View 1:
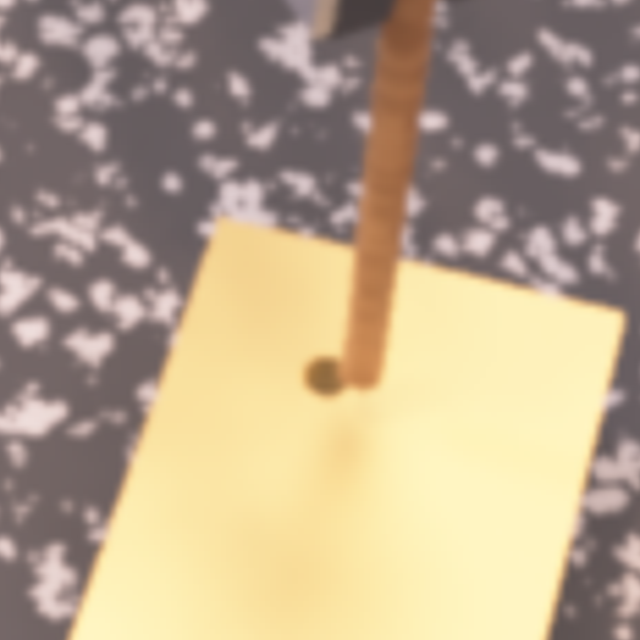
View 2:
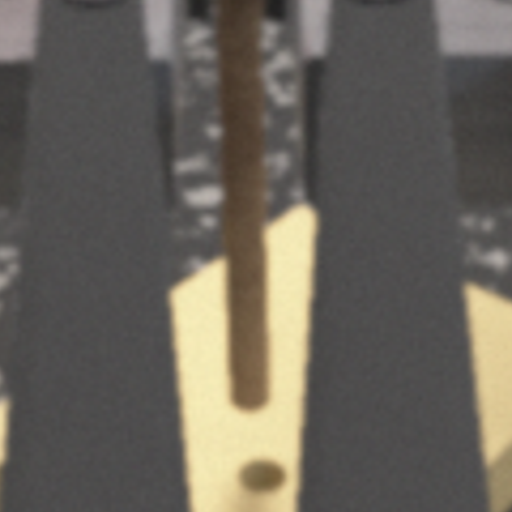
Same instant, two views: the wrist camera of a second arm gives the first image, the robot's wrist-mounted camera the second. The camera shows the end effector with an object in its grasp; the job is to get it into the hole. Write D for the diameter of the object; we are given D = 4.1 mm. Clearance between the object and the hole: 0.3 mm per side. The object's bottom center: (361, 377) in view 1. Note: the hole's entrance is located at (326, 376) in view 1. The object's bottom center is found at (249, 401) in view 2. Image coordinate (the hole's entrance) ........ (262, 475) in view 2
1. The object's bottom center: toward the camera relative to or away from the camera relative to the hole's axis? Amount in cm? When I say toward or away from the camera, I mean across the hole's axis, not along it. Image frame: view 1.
0.29 cm toward
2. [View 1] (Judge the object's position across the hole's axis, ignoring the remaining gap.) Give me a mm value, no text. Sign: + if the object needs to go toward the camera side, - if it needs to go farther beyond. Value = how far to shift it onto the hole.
-2.9
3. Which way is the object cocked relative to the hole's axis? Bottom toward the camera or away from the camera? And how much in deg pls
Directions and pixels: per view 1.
5° toward
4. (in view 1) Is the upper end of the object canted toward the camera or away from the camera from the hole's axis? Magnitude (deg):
5° away
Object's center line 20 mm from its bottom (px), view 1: (380, 231)
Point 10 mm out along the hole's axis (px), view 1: (334, 314)
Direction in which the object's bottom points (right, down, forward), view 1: [-0.01, 0.57, 0.82]
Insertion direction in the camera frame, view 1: [0.00, 0.50, 0.86]
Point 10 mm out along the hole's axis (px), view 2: (264, 380)
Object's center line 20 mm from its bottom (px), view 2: (244, 220)
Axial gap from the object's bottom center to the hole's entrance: 0.48 cm
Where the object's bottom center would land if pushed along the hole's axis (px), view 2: (249, 445)
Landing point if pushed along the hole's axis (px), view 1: (357, 406)
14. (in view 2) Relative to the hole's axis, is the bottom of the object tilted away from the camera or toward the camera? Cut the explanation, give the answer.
Away
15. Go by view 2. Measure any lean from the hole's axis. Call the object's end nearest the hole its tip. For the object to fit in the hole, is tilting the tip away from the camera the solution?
No
